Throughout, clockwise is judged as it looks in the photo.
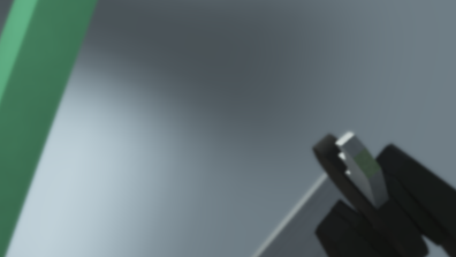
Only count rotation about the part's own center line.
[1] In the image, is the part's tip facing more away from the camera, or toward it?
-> toward
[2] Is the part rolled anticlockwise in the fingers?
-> no
